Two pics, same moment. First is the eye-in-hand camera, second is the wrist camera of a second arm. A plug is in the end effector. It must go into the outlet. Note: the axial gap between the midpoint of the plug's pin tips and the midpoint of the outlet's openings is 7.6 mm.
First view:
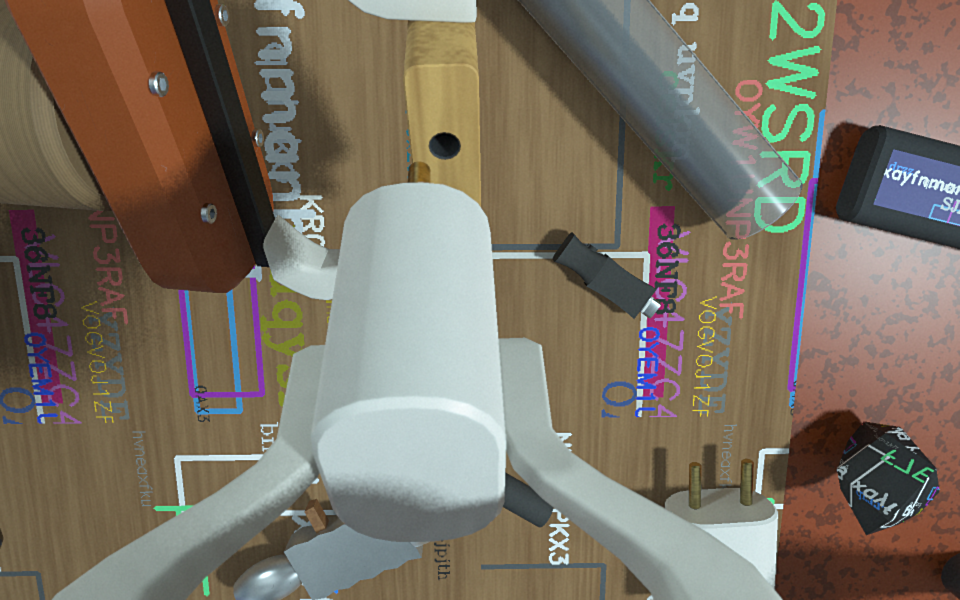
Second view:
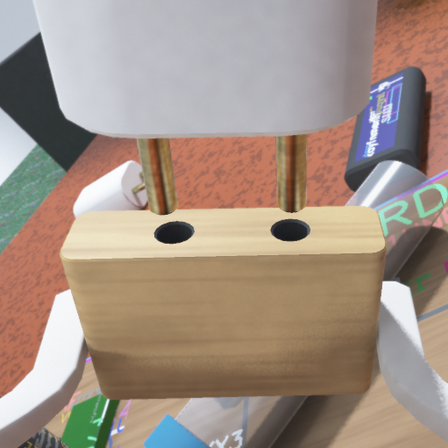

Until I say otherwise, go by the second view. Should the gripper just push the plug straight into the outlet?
Not yet. Move the plug 5.0 mm away from the camera. Then push it straight in.
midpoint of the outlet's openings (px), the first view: (447, 184)
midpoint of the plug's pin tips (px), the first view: (423, 207)
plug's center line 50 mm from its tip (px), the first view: (416, 410)
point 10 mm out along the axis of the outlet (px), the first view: (447, 213)
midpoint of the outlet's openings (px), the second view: (232, 231)
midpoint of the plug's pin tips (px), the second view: (227, 207)
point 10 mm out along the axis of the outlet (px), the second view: (228, 177)
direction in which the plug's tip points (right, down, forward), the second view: [0.01, 0.79, 0.61]
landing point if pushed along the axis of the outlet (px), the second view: (231, 249)
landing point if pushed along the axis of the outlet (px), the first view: (423, 185)
